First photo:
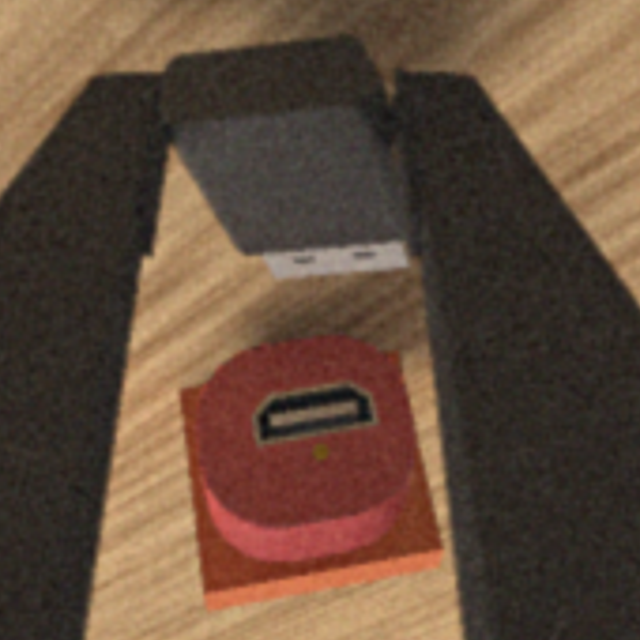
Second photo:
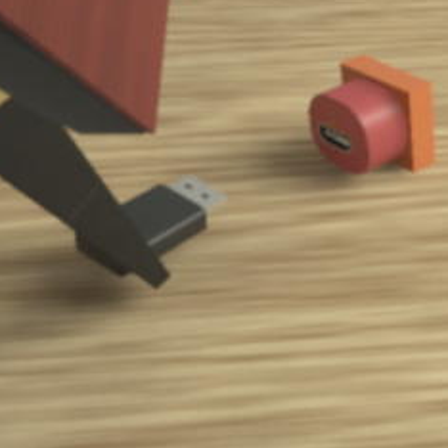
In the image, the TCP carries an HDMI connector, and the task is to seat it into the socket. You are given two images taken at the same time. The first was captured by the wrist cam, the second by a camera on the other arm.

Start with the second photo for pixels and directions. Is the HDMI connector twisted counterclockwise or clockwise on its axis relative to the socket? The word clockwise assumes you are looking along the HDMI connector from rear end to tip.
clockwise
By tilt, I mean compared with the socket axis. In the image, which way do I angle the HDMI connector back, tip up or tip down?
Tip down
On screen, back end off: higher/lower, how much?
Lower, 5°
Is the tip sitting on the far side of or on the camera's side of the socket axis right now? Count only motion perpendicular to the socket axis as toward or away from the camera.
far side
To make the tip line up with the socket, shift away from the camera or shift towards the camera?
towards
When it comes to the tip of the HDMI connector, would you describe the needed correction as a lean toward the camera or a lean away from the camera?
Toward
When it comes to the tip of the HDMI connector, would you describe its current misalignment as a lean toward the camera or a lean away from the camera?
Away
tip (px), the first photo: (341, 253)
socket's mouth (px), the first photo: (313, 411)
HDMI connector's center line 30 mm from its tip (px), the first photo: (278, 114)
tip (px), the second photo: (208, 191)
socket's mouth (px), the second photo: (334, 138)
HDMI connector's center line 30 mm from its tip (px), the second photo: (119, 242)
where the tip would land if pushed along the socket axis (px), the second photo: (328, 137)
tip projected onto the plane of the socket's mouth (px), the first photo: (337, 400)
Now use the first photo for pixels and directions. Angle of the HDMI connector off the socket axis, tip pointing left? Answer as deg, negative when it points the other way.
-11
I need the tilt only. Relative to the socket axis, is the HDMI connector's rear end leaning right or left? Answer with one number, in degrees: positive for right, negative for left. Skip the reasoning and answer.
-11
